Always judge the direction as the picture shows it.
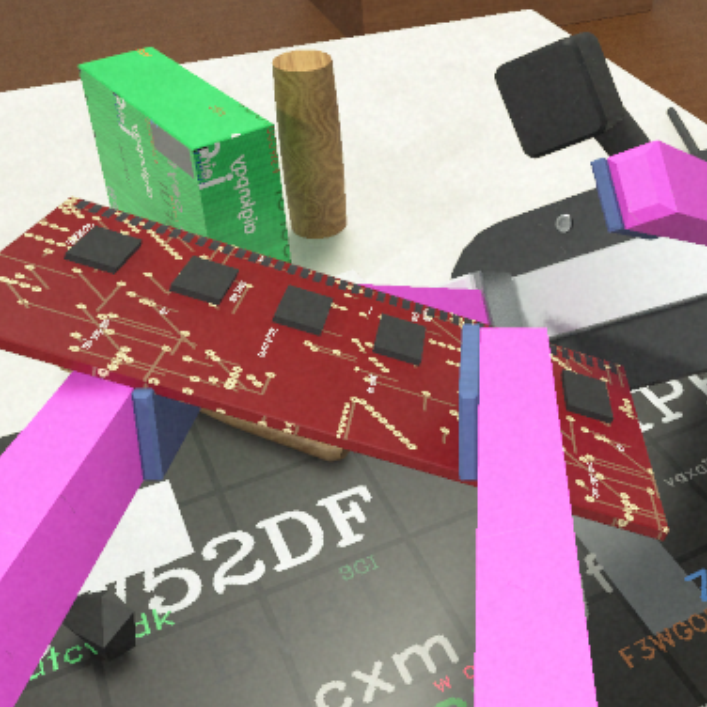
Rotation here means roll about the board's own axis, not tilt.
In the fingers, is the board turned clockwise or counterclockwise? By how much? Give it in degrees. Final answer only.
19° clockwise
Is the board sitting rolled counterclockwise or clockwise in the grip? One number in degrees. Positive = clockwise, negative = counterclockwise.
19
